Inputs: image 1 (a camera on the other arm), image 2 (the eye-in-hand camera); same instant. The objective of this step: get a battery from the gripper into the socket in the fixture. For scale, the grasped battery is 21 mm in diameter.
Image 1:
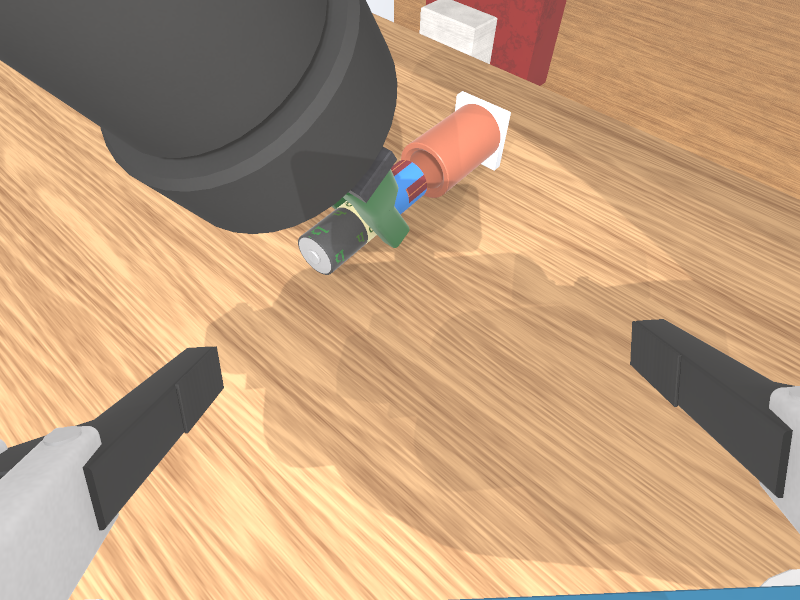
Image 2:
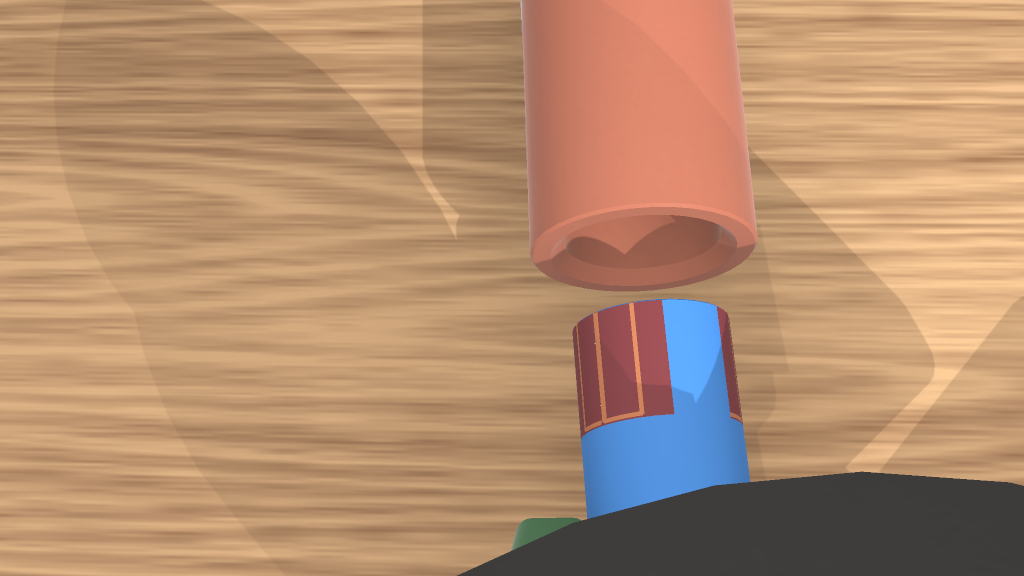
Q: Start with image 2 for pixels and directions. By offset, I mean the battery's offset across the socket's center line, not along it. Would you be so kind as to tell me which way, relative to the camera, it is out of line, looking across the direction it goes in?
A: Toward the camera

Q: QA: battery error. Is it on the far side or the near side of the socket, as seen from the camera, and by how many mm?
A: Near side, 2.0 mm

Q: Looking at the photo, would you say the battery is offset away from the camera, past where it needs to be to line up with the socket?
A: No

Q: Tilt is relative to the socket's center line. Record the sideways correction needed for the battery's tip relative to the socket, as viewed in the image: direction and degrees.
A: Right, 2°

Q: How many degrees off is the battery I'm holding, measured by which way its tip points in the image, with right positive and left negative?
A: -2°

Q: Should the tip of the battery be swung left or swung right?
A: It should be swung right.
